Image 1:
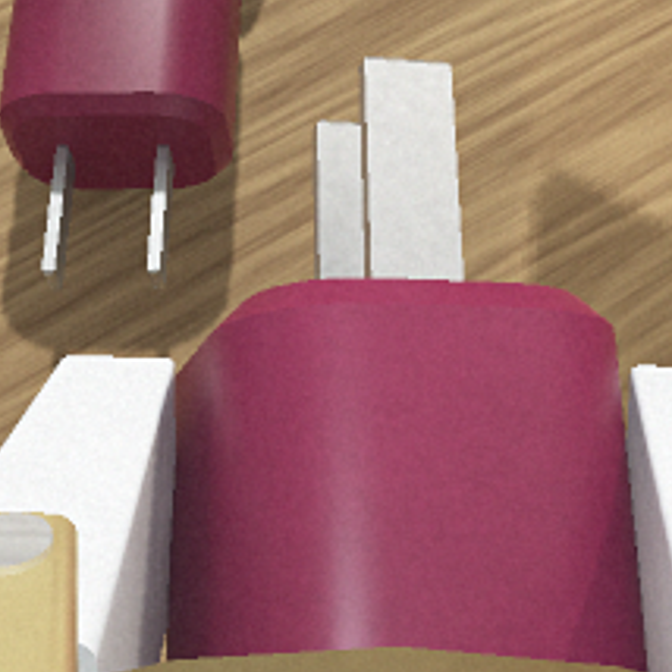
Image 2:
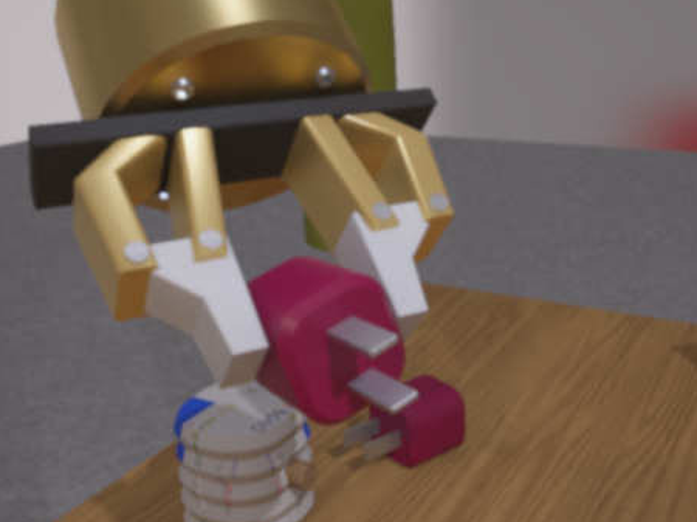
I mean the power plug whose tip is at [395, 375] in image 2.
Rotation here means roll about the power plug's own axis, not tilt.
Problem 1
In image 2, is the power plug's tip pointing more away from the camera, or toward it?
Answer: toward

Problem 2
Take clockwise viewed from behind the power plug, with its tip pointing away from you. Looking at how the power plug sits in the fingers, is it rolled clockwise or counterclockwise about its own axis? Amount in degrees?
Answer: clockwise, 17°
